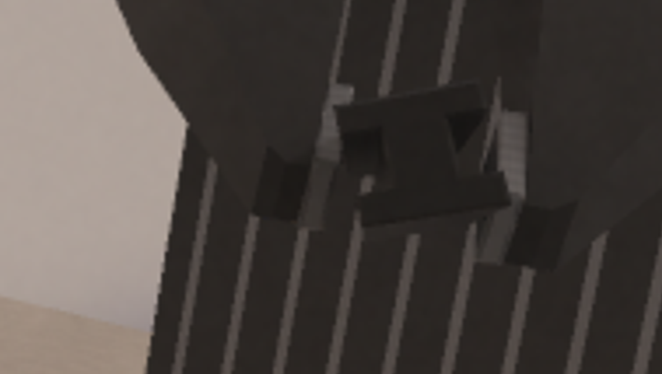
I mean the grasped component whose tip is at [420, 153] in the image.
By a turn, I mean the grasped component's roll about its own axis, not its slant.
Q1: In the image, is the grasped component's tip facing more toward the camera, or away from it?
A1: Toward
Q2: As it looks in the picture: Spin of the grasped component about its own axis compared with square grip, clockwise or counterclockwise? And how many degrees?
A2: Counterclockwise, 23 deg
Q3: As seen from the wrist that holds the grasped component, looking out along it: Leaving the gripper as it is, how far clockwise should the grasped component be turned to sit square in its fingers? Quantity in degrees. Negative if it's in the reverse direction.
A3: -23
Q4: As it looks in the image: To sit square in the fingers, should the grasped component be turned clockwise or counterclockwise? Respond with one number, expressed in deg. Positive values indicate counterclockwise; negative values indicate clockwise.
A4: -23
